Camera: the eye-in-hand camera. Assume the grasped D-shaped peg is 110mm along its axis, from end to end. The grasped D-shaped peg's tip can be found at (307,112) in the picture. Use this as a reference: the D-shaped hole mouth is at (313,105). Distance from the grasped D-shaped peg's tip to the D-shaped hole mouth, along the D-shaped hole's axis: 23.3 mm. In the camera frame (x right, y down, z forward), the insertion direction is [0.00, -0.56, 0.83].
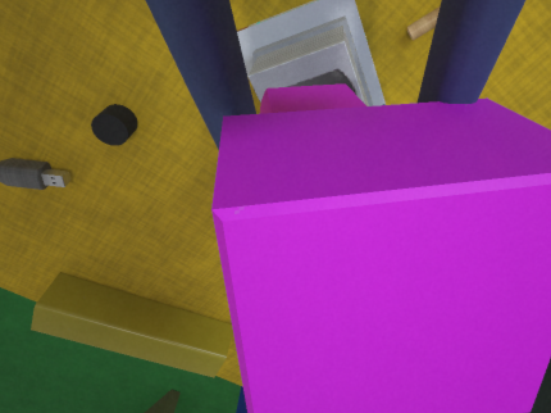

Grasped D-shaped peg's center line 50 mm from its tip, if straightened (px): (298,187)
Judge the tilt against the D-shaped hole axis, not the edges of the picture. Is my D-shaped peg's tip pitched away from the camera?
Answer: Yes.
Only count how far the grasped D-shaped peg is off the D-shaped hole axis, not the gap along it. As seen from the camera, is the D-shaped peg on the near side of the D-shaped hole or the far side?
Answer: near
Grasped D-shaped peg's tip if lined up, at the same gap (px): (311,129)
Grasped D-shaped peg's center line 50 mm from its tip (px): (334,167)
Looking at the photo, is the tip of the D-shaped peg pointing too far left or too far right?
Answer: It's pointing too far left.
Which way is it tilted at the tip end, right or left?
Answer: left
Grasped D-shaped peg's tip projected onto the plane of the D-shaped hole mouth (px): (310,90)
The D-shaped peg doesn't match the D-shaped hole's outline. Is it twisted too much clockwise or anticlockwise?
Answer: clockwise
